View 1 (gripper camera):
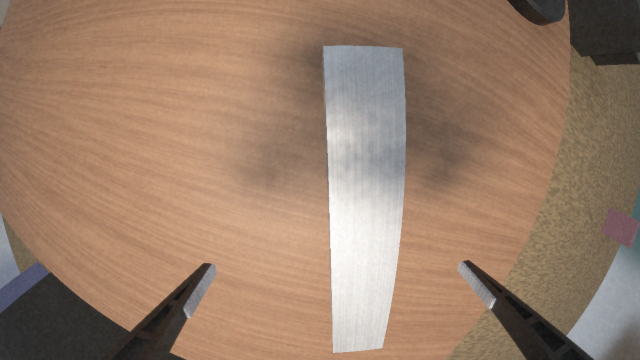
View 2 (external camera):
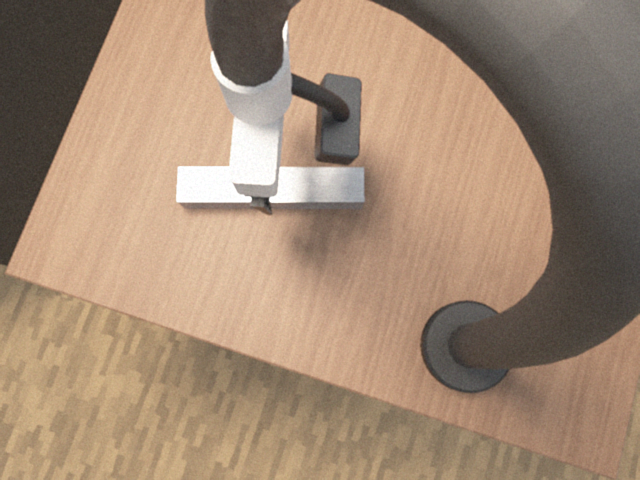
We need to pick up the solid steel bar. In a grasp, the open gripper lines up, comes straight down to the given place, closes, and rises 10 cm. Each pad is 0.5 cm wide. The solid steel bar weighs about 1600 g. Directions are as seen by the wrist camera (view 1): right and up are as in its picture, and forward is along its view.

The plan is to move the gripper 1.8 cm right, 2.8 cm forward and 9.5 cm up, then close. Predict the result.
It swings in the fingers, since they grip too far from its center of mass.

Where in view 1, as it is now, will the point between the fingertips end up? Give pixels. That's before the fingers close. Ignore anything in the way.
(371, 64)

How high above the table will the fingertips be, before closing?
1.3 cm

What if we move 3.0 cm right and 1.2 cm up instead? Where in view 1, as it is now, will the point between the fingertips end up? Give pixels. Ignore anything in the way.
(422, 241)

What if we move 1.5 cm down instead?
(342, 308)

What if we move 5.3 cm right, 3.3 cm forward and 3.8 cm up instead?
(436, 174)

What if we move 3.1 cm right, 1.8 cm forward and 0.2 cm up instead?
(406, 252)

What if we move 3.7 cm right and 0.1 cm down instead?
(434, 271)

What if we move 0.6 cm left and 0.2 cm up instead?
(326, 269)

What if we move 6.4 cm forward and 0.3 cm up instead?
(333, 231)
